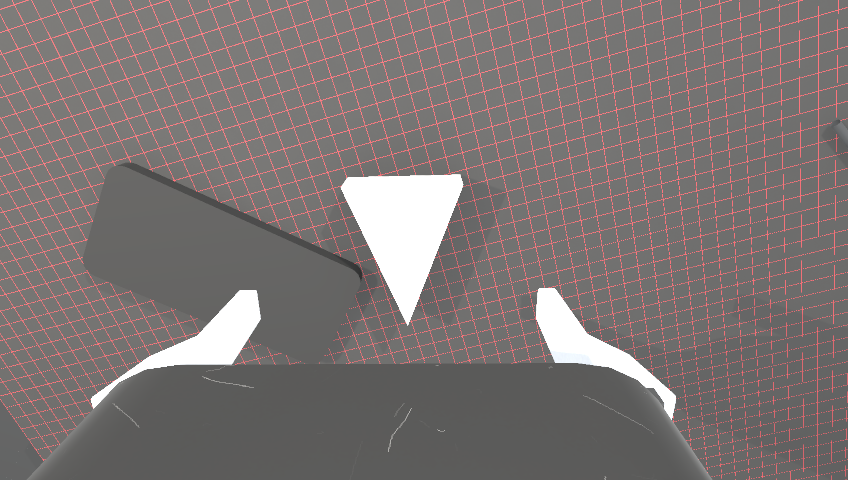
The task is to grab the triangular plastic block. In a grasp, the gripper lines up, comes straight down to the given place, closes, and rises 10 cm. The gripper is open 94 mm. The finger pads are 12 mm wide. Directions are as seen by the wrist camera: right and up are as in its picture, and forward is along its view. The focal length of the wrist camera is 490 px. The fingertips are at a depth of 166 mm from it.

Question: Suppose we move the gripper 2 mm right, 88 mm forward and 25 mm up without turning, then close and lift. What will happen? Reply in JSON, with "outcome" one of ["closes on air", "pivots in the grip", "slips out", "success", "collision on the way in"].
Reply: {"outcome": "success"}

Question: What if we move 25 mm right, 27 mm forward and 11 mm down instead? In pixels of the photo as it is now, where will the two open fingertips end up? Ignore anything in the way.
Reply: (344, 325) and (583, 323)

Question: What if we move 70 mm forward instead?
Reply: (307, 285) and (503, 284)
